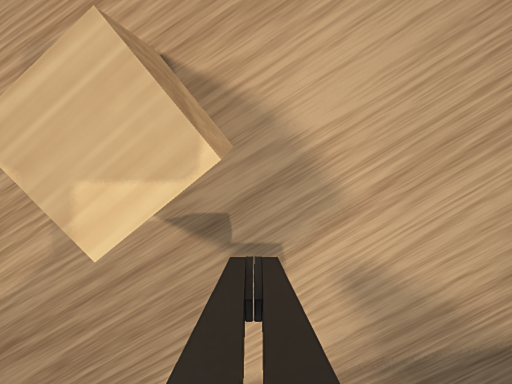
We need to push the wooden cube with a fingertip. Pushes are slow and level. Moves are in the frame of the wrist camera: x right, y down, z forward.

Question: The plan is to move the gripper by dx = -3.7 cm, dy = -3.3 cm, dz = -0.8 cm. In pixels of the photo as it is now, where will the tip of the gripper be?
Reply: (131, 164)

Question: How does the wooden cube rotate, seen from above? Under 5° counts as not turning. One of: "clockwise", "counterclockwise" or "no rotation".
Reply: no rotation

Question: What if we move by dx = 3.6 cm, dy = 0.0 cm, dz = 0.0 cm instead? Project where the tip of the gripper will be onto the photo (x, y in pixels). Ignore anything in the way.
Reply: (362, 266)

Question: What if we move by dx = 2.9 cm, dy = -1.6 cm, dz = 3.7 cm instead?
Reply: (318, 211)
